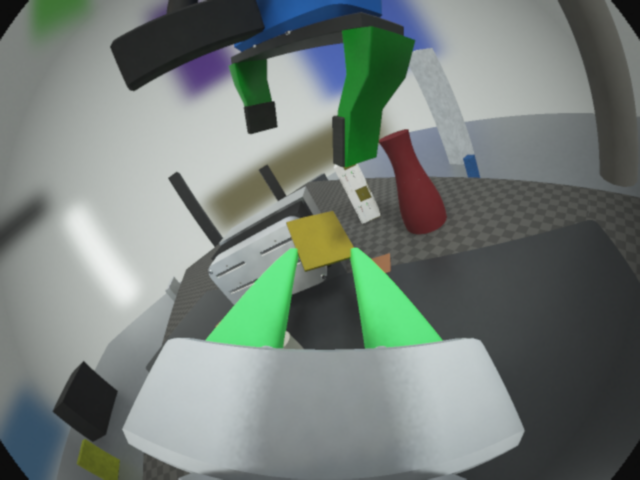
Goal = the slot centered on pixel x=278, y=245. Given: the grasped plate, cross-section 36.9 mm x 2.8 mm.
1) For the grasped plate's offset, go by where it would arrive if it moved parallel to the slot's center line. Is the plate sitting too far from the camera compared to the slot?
No

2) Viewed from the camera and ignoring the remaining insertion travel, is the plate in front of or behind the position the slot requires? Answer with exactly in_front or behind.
in_front

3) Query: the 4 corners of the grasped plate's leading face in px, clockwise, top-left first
(285, 221), (332, 210), (332, 213), (286, 224)

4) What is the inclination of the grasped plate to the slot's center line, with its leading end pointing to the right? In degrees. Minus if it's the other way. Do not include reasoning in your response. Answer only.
-29

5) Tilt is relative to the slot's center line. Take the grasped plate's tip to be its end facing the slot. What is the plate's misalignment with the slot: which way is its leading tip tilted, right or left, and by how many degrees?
Left, 29 degrees

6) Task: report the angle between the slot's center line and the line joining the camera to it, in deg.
30°

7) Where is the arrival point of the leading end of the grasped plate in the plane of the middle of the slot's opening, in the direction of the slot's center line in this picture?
(310, 213)

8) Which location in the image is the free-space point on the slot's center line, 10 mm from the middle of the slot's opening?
(276, 251)

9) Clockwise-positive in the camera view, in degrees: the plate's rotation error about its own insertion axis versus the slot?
28°

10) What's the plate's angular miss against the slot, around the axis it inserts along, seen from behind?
28 degrees clockwise

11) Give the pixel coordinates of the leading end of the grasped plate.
(309, 217)

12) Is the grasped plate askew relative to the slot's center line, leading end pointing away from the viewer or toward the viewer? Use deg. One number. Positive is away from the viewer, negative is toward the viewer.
-20

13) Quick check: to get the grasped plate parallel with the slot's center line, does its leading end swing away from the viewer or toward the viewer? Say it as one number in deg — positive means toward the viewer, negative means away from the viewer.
-20

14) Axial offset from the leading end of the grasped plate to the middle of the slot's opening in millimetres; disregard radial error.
8.5 mm

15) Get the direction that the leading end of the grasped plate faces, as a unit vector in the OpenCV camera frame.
[-0.36, -0.76, 0.54]
